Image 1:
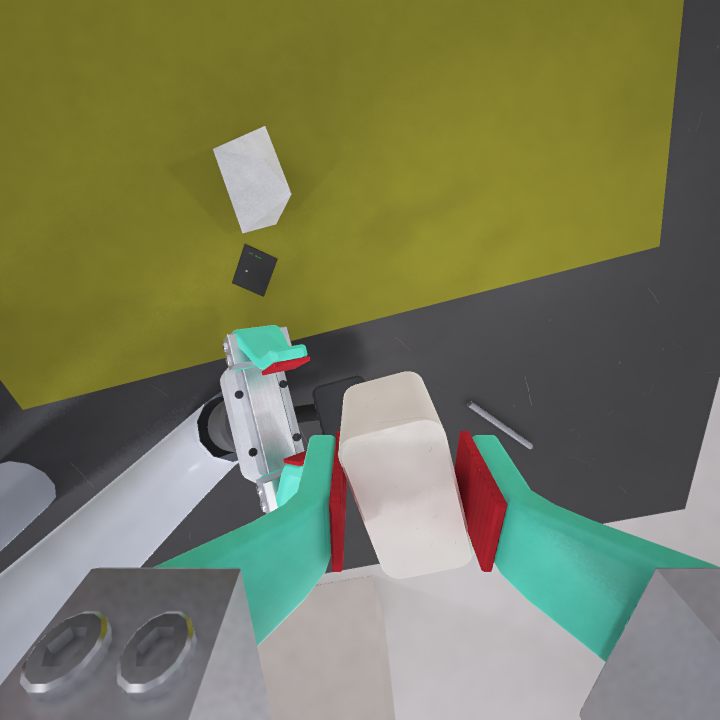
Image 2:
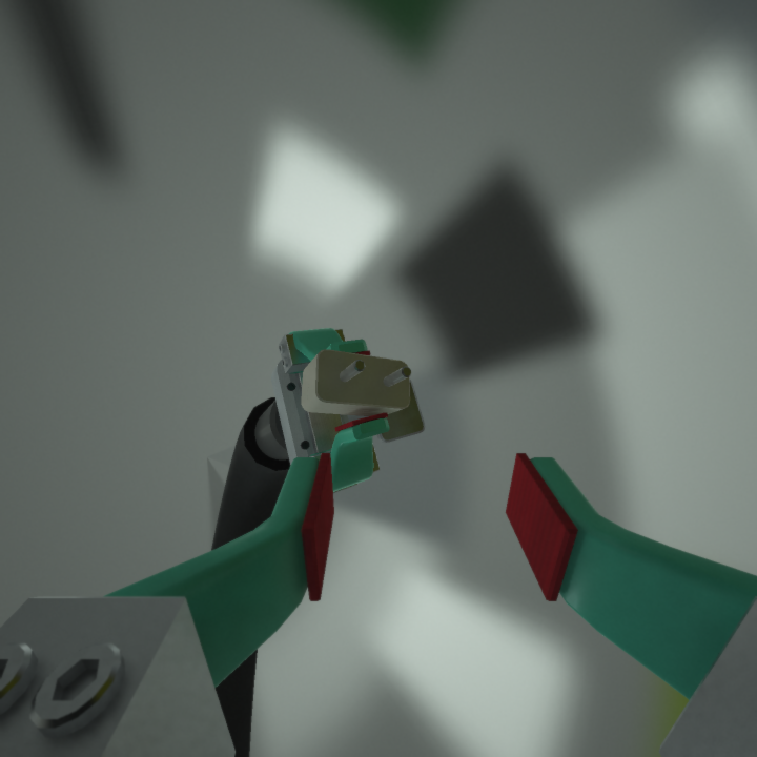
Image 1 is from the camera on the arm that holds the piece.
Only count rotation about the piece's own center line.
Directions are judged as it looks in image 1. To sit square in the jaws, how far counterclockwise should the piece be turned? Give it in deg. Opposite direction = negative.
-17

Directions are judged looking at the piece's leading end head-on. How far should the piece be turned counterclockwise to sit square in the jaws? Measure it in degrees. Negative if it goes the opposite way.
17

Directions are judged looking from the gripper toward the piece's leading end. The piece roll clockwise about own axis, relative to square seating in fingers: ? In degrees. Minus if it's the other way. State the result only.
-17

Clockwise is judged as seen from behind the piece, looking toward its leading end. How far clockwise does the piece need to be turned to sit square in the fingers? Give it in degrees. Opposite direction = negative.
17
